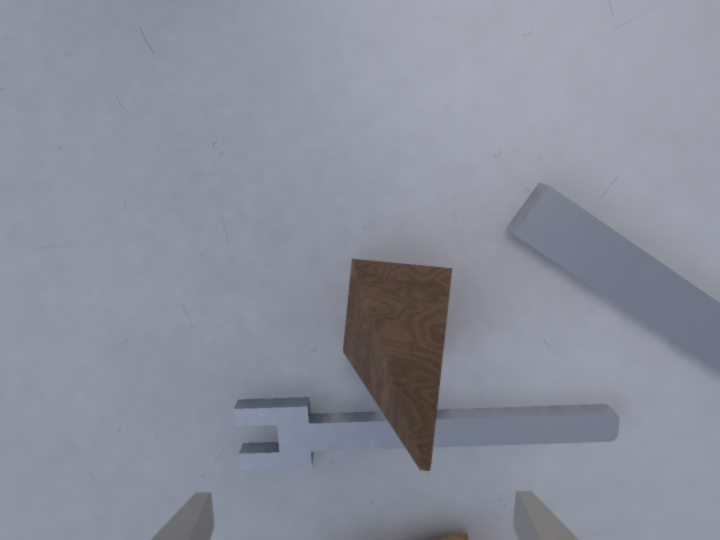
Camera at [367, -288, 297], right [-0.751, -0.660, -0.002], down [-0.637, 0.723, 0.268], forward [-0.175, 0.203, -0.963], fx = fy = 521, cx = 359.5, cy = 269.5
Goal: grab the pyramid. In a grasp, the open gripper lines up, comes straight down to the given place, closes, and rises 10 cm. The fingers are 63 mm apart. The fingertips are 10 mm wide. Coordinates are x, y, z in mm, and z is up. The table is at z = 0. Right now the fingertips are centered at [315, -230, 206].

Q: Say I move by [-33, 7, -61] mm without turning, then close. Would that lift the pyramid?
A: Yes.

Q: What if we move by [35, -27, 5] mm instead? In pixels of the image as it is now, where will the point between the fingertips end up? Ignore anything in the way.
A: [313, 321]

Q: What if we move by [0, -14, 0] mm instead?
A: [407, 465]

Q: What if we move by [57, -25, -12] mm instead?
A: [235, 230]

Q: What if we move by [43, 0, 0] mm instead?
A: [199, 386]
